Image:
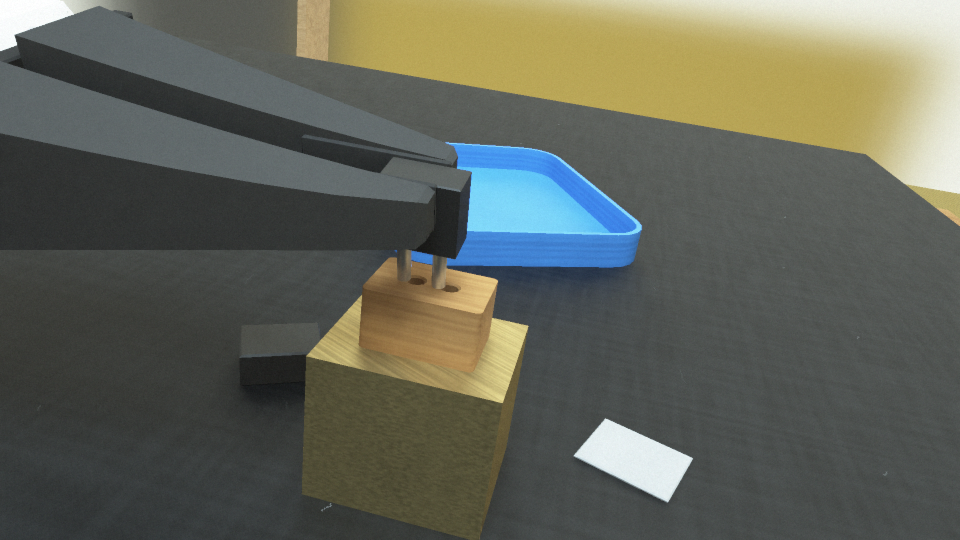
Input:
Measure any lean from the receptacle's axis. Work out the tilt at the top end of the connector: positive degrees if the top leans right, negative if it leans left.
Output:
-3°
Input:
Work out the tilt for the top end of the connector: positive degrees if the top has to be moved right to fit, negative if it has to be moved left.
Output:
+3°
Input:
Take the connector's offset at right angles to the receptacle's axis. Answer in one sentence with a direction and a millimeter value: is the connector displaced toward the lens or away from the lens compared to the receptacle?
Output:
It is displaced 2.9 mm toward the lens.
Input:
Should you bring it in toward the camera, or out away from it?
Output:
Out away from it
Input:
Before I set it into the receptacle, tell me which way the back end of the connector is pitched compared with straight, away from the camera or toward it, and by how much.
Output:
Toward the camera by 11°
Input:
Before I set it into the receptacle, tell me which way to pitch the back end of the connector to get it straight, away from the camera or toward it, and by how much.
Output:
Away from the camera by 11°
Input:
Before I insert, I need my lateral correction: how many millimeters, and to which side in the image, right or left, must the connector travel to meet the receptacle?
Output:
2.7 mm, right
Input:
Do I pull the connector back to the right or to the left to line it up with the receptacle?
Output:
right
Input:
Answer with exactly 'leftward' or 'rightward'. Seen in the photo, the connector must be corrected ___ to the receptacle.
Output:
rightward
